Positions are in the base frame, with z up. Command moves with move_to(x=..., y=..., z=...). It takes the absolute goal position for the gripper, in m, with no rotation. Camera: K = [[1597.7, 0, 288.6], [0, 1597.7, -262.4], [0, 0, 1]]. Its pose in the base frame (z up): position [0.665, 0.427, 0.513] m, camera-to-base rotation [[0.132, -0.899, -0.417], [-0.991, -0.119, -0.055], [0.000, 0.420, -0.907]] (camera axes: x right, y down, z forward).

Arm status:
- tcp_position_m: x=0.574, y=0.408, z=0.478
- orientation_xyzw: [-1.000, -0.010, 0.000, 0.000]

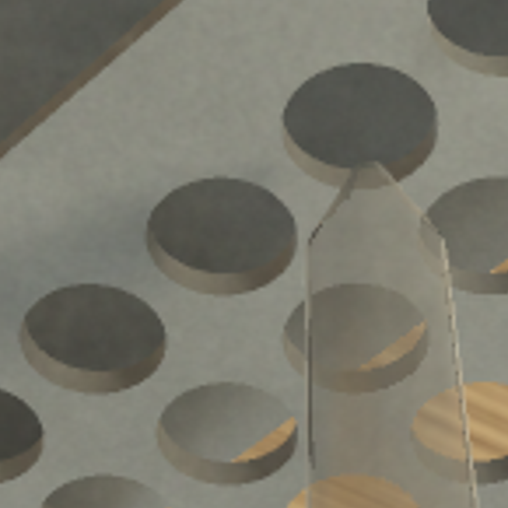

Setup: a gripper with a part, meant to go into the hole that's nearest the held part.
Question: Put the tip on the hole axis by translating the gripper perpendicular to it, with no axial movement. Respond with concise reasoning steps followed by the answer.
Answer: Now at x=0.574, y=0.408, z=0.478
Move by x=0.000, y=0.001, z=0.000
x: 0.574 + 0.000 = 0.574
y: 0.408 + 0.001 = 0.409
z: 0.478 + 0.000 = 0.478
Answer: move_to(x=0.574, y=0.409, z=0.478)
